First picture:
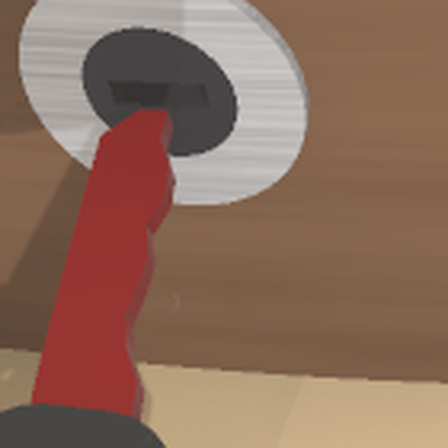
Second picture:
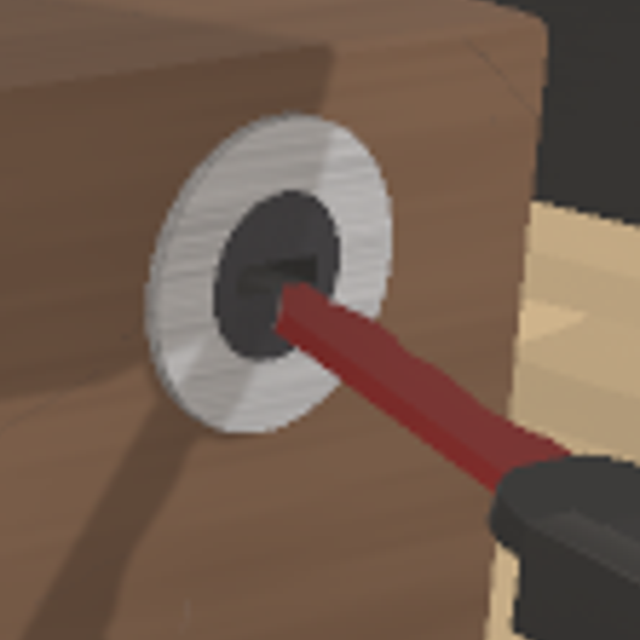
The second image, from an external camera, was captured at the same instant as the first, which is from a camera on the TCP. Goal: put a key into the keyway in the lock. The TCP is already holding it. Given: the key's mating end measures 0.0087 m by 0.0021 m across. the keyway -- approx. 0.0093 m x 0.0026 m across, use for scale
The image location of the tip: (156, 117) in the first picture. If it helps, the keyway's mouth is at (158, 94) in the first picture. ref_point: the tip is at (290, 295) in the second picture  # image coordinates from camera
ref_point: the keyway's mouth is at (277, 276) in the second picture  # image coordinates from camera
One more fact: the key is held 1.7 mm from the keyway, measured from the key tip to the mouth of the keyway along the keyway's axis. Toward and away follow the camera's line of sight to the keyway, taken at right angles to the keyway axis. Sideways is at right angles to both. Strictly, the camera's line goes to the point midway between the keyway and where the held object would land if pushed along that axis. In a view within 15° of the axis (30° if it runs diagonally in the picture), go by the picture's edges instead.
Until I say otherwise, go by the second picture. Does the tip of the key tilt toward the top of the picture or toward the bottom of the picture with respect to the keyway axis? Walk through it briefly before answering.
Tip at (290, 295)
30 mm back along its center line: (545, 482)
If it were straight, that would be at (562, 397)
The difference has a component of 85.8 px toward the bottom of the picture
At about 12.68 px/mm, that's 85.8 / 12.68 = 6.8 mm
Its back end leans asin(6.8 / 30) = 13° that way, so its tip points toward the top of the picture
=> Up
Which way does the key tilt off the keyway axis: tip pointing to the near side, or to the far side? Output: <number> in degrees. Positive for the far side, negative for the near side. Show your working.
If it were straight, the key would be seen about 49° from end-on
It's seen about 55° from end-on
Its back end leans 55 - 49 = 6° to the far side, so its tip points to the near side
=> -6
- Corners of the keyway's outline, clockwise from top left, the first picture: (108, 80), (204, 84), (210, 107), (114, 103)
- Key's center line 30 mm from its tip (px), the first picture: (82, 424)
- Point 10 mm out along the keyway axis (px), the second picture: (364, 308)
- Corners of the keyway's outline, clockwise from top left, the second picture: (238, 267), (318, 254), (315, 284), (235, 298)
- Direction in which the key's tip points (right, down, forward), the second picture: [-0.57, -0.43, 0.70]
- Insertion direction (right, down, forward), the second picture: [-0.60, -0.19, 0.77]
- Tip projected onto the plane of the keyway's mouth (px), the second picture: (276, 290)
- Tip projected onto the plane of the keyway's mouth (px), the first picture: (162, 104)
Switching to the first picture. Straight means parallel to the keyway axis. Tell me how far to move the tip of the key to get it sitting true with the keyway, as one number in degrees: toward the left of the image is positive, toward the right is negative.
-7°
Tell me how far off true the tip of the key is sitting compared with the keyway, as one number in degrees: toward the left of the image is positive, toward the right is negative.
7°
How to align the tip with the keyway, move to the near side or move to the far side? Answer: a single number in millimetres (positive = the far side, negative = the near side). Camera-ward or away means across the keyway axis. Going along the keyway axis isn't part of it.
-1.0
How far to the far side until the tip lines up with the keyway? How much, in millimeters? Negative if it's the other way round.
-1.0
